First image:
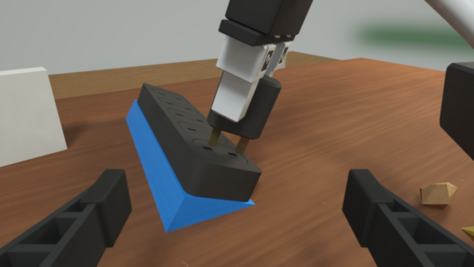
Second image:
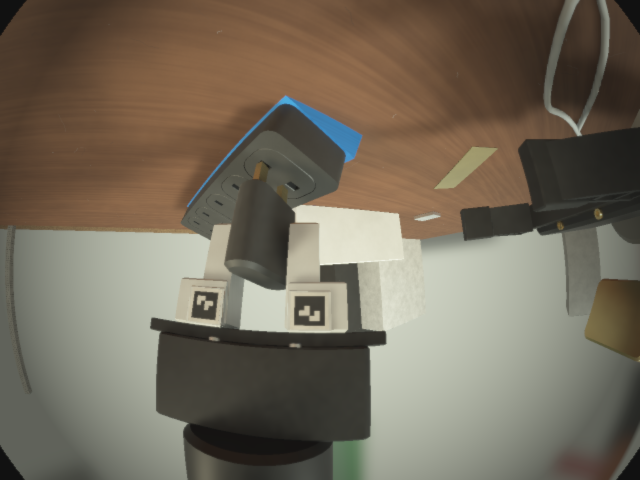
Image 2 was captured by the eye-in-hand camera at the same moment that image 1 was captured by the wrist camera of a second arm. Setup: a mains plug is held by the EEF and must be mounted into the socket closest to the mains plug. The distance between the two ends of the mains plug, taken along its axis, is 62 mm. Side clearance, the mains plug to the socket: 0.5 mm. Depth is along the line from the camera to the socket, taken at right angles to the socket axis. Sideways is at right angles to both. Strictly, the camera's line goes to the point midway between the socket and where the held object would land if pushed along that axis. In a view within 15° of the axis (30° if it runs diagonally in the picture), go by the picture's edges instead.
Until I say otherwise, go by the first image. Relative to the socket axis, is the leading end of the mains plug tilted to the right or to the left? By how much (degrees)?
1° right

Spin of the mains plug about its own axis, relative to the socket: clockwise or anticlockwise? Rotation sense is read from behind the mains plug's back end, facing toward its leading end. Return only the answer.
clockwise

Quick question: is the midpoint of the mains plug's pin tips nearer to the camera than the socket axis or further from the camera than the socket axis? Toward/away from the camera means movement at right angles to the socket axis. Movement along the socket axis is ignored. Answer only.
further

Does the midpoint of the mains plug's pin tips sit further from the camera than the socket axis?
yes

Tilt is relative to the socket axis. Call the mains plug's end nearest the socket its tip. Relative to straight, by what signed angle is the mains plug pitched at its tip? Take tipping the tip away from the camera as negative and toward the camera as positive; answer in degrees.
-13°

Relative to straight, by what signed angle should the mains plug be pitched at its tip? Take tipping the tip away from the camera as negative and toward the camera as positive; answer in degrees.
+13°

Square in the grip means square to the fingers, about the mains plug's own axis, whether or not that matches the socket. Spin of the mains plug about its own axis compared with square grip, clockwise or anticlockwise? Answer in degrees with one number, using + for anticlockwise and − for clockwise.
+23
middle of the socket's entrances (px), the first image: (220, 151)
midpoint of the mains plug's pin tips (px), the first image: (225, 148)
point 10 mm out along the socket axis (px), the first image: (225, 139)
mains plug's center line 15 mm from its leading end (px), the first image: (231, 131)
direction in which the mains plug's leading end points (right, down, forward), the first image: [-0.34, 0.84, 0.43]
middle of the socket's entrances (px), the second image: (278, 176)
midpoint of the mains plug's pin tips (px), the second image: (273, 177)
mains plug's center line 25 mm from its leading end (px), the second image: (267, 212)
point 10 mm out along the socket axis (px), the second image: (273, 189)
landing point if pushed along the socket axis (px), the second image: (274, 173)
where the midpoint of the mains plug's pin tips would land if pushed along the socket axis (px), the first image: (224, 152)

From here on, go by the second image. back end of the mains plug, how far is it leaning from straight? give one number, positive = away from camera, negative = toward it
-7°
